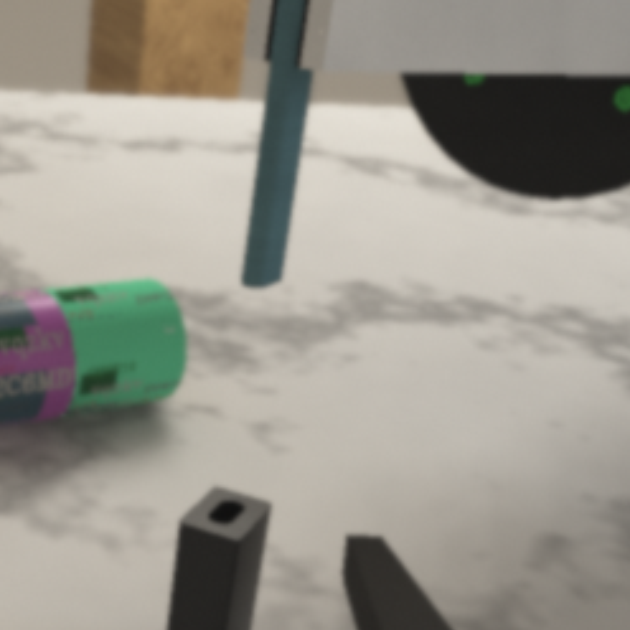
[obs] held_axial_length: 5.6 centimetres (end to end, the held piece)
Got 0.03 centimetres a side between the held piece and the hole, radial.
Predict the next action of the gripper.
Turn the held piece 9.3° anticlockwise, as seen from its top. Move the held piece 1 mm nearer to the camera. Then guide it straight in.
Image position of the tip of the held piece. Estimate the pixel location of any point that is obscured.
(261, 281)
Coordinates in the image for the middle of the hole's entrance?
(226, 512)
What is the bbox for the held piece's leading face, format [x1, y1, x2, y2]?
[240, 274, 281, 288]
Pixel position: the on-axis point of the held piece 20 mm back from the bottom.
(281, 144)
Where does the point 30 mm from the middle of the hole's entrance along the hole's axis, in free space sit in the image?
(250, 343)
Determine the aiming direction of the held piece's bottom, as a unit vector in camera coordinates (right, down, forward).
[-0.08, 0.86, 0.50]
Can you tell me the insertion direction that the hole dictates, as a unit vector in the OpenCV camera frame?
[-0.08, 0.86, 0.50]
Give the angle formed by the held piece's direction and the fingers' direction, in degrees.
90.1
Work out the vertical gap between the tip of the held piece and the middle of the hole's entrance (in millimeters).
40
